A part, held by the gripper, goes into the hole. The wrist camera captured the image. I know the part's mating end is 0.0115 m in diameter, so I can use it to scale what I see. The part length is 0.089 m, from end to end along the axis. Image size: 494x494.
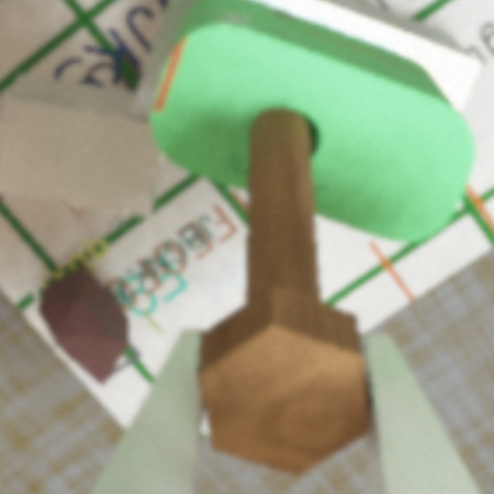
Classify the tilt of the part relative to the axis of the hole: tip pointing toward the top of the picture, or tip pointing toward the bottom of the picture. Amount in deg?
Up, 8°
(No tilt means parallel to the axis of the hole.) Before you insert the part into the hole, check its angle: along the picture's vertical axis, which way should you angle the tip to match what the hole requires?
Down
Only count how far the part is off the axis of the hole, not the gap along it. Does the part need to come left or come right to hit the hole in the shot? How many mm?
Right, 2.3 mm
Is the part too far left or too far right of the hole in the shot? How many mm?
Left, 2.3 mm
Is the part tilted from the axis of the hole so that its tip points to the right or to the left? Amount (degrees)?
Right, 1°
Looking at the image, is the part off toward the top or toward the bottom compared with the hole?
It's off toward the top of the image.
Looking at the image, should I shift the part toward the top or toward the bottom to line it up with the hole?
Shift it toward the bottom of the image.
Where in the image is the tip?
[278, 133]
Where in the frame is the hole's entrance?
[290, 138]
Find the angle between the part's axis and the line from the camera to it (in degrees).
23°
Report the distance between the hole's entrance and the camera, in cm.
22.9 cm
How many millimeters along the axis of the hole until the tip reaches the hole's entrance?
Hard to tell at this size: about 0 to 7 mm. A closer look would help.
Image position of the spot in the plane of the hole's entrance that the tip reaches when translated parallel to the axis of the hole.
[278, 130]
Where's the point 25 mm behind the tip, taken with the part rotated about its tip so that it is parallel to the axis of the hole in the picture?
[282, 170]
